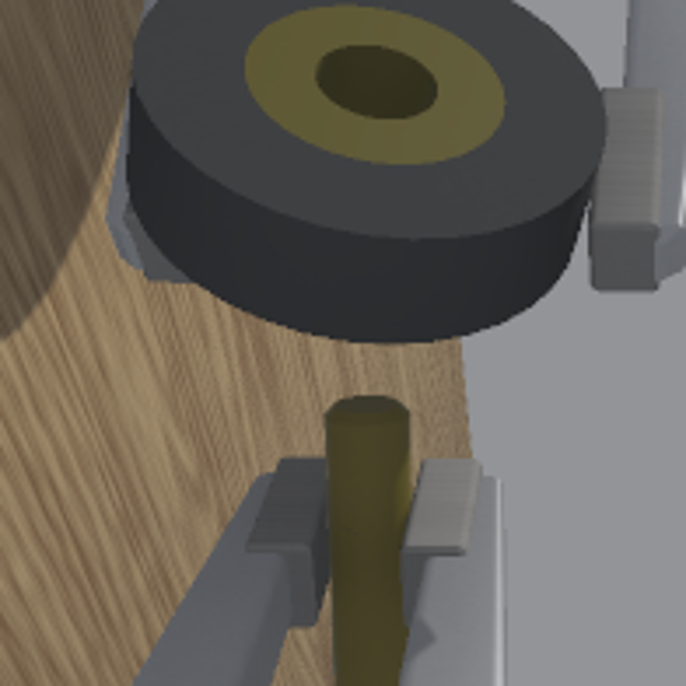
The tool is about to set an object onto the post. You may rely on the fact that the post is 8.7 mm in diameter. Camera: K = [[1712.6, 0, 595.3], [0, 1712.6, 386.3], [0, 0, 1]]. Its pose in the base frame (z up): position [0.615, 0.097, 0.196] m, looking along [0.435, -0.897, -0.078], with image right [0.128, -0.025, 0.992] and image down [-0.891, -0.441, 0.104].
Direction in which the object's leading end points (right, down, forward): [-0.23, 0.69, 0.68]
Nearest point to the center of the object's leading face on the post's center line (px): [361, 189]
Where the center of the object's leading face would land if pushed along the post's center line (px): [363, 408]

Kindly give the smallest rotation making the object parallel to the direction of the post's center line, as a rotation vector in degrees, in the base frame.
[-12, 11, -27]
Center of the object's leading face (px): [357, 192]

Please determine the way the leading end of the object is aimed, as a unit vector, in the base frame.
[-0.35, -0.91, -0.21]

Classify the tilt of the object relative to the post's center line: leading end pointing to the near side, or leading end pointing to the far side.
Far side

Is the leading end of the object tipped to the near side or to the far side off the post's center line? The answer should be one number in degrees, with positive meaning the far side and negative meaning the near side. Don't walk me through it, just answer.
30

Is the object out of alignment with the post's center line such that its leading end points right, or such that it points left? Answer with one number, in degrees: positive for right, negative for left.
-9

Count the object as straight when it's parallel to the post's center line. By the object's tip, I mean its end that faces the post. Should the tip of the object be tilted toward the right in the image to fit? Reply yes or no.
yes

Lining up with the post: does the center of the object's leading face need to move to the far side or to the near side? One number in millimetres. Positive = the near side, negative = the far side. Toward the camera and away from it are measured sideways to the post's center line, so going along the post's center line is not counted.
-2
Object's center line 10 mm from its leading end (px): [371, 109]
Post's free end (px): [367, 403]
